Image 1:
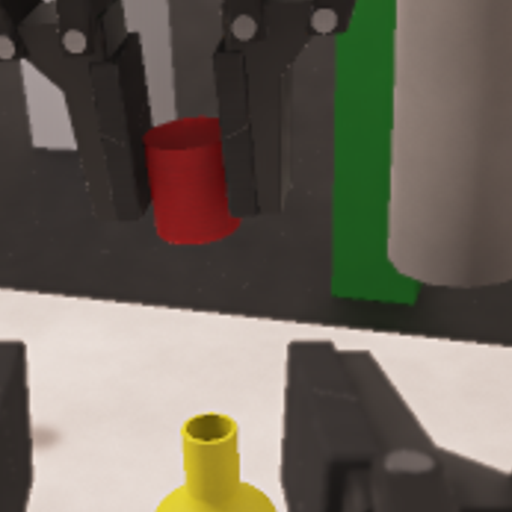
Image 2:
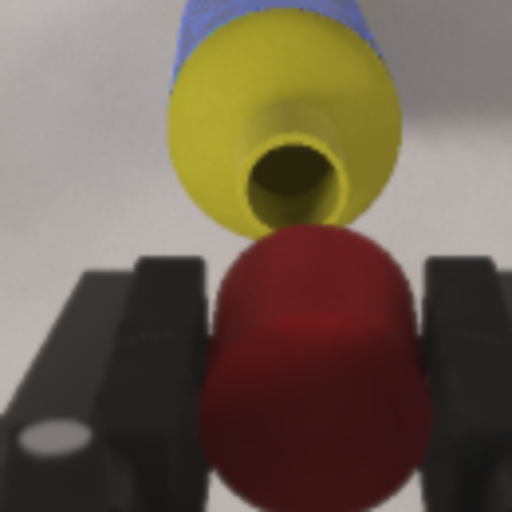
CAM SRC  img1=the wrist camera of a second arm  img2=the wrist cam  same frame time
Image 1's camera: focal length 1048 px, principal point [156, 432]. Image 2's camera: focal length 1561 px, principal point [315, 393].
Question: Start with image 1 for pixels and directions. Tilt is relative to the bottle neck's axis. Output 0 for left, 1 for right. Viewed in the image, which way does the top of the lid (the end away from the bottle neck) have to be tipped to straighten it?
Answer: 1
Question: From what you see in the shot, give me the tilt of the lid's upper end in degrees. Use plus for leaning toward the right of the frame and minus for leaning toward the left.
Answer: -3.3°
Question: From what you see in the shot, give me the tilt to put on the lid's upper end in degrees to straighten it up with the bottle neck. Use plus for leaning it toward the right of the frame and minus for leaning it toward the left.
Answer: 3.3°
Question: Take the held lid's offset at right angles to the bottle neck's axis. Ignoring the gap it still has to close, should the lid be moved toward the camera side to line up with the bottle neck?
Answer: Yes
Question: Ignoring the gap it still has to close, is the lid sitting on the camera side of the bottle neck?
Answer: No
